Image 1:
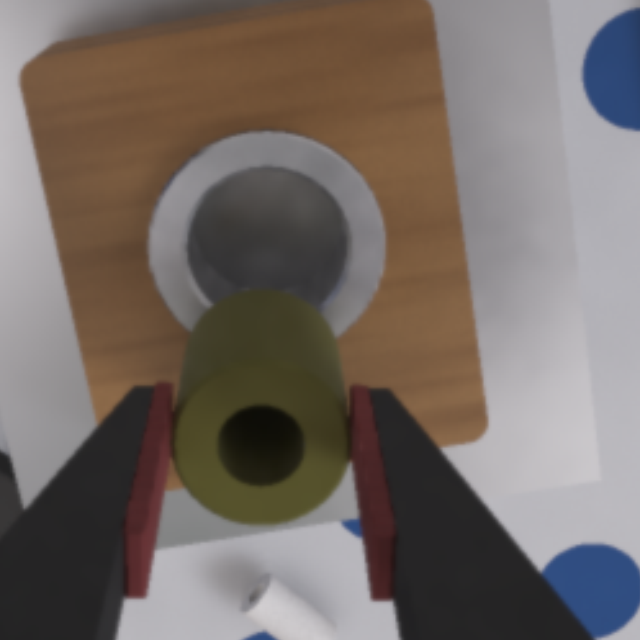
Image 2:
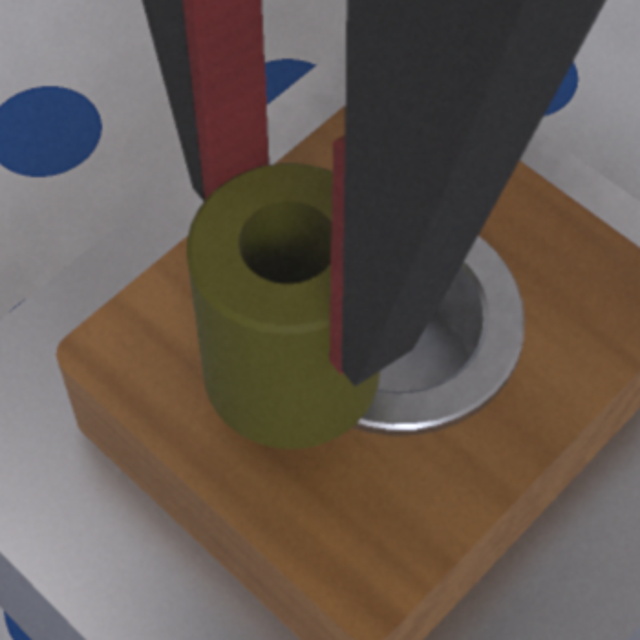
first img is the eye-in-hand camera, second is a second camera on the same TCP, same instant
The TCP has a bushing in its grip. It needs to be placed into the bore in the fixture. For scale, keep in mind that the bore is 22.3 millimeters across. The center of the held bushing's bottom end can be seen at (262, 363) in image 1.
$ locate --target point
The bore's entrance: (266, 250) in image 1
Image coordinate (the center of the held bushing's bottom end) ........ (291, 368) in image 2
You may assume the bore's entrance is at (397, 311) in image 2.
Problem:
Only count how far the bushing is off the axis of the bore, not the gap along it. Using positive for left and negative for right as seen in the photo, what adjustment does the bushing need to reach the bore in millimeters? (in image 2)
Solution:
-13 mm
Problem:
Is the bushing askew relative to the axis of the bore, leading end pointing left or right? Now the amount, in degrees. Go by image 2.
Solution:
0°
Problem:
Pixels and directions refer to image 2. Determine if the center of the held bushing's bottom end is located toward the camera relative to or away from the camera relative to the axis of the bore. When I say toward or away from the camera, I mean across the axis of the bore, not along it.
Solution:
toward
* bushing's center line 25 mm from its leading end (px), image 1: (261, 434)
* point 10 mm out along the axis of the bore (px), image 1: (266, 270)
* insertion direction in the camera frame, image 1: [0.00, -0.30, 0.95]
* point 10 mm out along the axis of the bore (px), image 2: (400, 270)
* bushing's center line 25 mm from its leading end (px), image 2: (288, 260)
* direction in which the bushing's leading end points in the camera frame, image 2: [-0.01, 0.54, 0.84]
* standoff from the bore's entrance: 1 mm
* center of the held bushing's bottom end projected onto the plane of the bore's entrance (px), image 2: (292, 373)
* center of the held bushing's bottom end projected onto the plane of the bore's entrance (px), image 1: (262, 359)
